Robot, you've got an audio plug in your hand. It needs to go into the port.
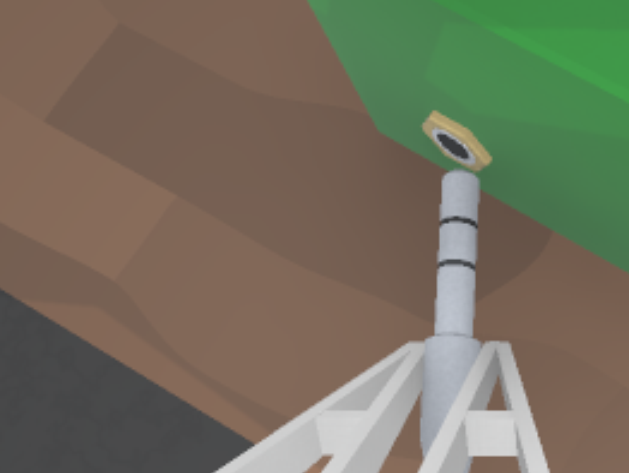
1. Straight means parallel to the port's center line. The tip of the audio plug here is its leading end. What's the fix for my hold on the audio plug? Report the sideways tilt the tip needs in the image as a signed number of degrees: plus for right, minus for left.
28°
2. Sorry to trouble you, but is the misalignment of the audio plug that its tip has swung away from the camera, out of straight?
Yes
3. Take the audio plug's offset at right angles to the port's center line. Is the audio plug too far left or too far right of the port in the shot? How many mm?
Right, 3.7 mm
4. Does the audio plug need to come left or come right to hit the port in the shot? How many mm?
Left, 3.7 mm
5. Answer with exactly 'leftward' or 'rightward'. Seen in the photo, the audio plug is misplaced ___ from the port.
rightward
